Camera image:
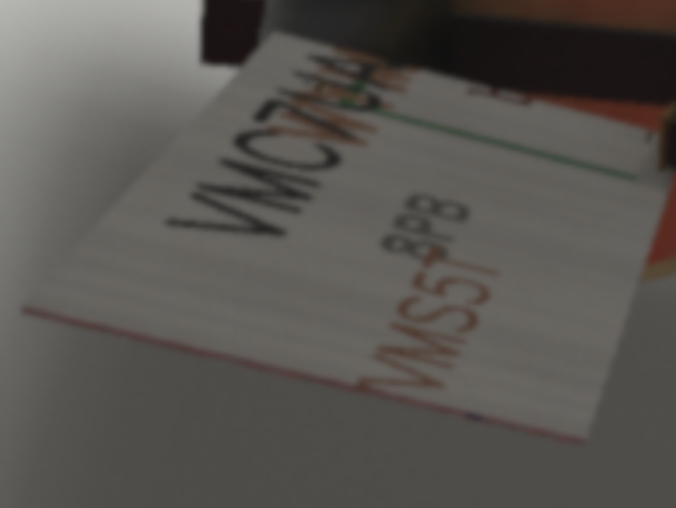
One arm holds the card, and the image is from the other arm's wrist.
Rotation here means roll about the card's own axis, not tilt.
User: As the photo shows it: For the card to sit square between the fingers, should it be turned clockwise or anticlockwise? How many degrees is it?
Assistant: 10° anticlockwise
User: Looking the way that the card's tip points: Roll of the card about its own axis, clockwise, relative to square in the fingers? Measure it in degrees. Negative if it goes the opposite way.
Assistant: -10
